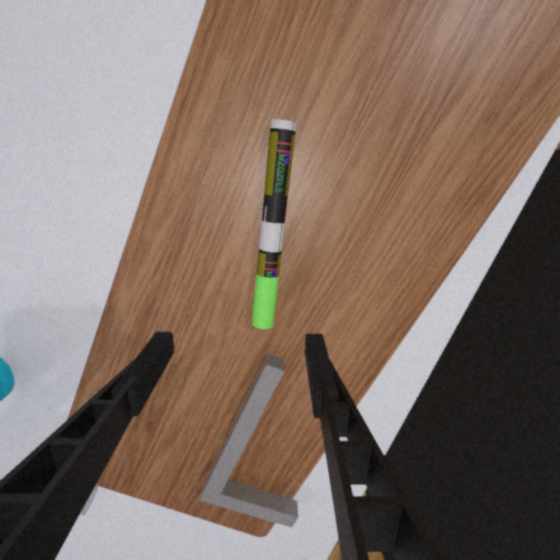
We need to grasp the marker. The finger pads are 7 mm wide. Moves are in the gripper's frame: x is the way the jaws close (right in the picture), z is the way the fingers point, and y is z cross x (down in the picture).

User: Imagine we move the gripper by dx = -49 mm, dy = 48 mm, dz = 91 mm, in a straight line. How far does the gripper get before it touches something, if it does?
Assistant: All the way
